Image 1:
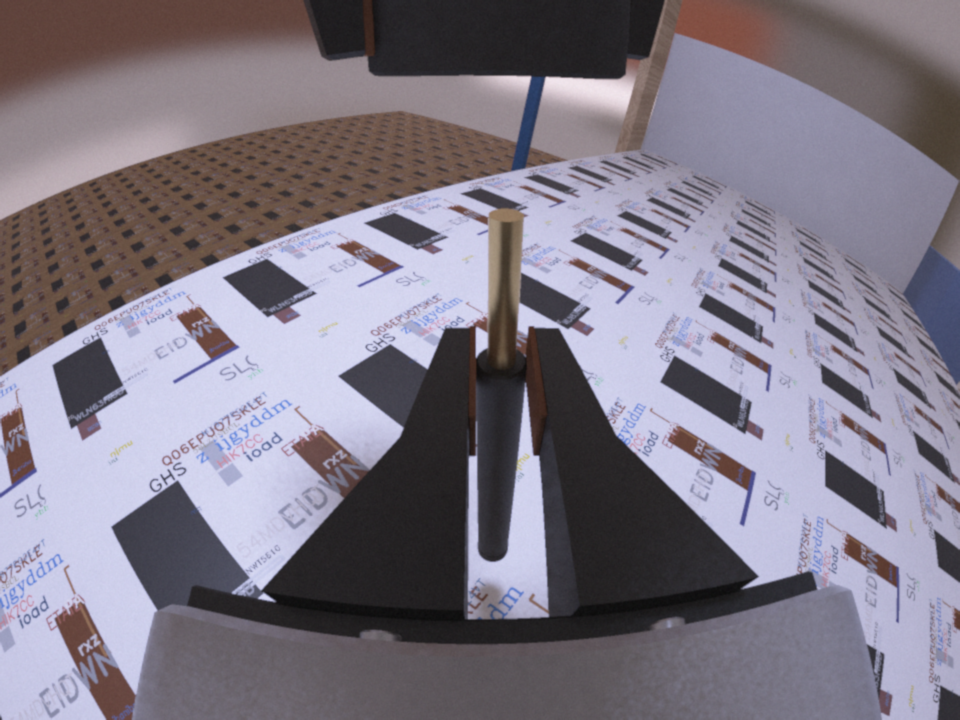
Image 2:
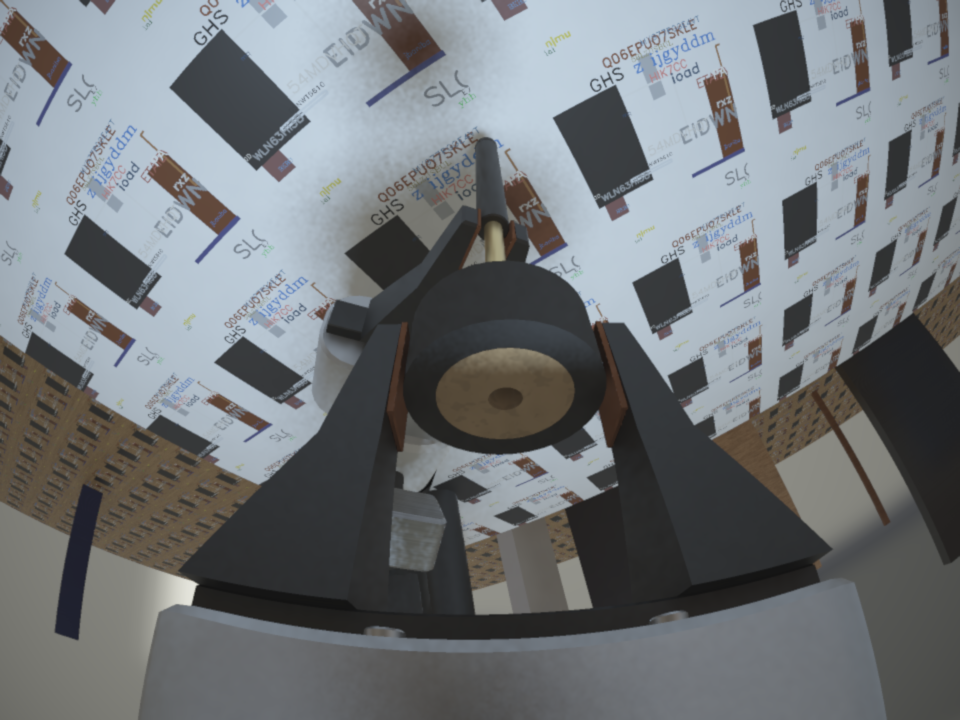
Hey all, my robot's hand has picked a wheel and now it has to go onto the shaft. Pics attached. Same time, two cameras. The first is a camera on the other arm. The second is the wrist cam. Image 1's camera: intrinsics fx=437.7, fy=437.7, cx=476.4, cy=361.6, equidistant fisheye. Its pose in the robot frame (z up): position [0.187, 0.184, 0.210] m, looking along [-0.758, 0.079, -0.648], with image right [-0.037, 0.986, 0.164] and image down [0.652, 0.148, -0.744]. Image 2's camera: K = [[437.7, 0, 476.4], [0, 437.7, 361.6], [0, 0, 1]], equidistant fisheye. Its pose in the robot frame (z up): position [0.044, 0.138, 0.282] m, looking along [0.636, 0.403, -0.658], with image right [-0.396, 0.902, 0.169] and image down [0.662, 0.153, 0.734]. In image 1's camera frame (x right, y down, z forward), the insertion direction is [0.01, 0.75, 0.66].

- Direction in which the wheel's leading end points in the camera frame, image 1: [0.01, 0.75, 0.66]
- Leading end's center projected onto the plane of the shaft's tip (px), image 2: x=496, y=273
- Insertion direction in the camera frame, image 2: [-0.01, -0.71, 0.71]
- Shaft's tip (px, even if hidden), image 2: x=497, y=284
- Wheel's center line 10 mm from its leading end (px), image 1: x=497, y=14
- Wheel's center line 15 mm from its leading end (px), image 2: x=504, y=379

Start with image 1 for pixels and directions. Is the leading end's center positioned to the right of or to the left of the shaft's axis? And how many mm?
2 mm left

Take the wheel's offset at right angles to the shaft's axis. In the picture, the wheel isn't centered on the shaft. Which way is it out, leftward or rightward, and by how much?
Leftward, 2 mm

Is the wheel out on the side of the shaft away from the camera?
Yes

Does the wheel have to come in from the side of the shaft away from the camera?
Yes
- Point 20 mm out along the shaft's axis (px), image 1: x=508, y=111
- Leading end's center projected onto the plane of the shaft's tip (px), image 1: x=495, y=208
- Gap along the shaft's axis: 28 mm
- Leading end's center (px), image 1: x=497, y=68
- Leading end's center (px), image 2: x=501, y=334
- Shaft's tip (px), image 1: x=506, y=215
